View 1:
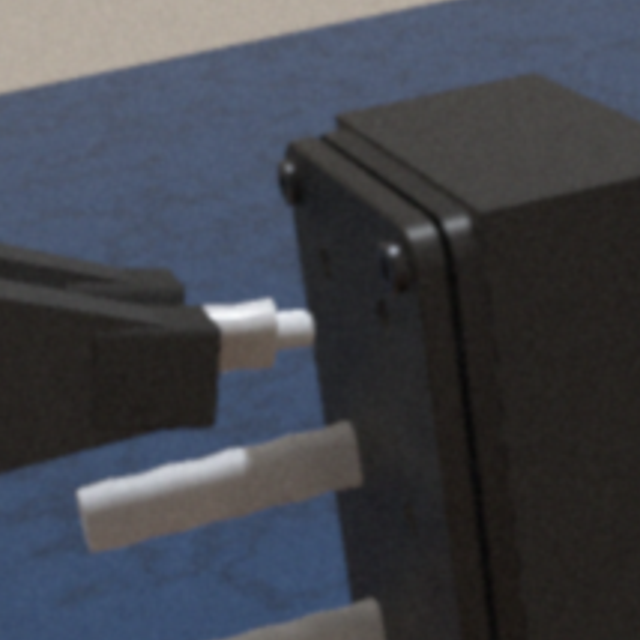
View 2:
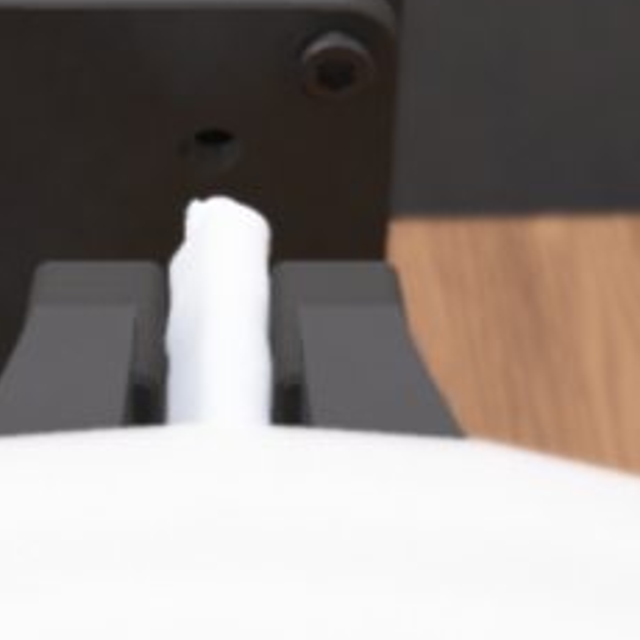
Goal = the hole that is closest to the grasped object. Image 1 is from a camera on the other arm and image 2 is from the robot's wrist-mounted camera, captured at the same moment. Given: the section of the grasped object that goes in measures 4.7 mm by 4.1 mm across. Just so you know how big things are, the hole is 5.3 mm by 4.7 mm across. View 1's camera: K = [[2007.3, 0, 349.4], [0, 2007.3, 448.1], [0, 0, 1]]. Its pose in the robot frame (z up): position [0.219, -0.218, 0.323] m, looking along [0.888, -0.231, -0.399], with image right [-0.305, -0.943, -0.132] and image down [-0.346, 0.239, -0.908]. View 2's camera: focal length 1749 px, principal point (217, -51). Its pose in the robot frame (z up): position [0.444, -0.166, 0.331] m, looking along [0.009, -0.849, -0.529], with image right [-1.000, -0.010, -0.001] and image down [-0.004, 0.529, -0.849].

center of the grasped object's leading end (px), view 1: (309, 329)
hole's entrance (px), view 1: (384, 316)
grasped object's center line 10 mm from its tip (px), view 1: (230, 338)
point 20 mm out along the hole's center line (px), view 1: (230, 353)
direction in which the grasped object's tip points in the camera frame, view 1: [0.95, -0.13, 0.28]
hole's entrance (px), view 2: (213, 150)
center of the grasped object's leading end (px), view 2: (219, 218)
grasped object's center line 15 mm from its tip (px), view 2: (218, 334)
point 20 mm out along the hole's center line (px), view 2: (210, 314)
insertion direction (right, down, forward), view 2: [0.01, -0.53, 0.85]
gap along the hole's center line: 9.9 mm
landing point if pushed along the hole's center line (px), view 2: (220, 142)
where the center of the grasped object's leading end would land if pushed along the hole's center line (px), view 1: (384, 311)

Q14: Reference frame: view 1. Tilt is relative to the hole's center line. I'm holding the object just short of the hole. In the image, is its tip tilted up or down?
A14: Down

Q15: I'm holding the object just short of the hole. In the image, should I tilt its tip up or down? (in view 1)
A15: Up

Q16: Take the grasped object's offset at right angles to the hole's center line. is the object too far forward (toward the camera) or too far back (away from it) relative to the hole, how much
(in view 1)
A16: too far forward, 0.9 mm

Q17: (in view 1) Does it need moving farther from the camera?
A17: Yes.

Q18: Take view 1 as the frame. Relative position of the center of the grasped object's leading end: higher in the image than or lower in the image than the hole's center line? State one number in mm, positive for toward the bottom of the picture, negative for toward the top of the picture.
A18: -0.6

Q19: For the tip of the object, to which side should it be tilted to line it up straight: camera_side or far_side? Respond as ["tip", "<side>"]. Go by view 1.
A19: ["tip", "camera_side"]

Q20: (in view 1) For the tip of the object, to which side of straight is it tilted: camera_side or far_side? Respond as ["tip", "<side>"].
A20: ["tip", "far_side"]

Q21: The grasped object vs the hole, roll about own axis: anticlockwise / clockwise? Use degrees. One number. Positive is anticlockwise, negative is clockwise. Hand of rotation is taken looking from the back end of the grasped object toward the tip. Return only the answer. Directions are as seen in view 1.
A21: -30.7

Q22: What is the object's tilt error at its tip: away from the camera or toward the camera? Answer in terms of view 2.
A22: The tip is off by 6.9° away from the camera.

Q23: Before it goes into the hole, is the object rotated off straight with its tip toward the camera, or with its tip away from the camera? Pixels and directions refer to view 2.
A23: It's rotated with its tip away from the camera.

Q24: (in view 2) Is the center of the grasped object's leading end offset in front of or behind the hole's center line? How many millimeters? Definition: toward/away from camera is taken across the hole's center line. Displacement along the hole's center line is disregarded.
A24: 0.9 mm in front
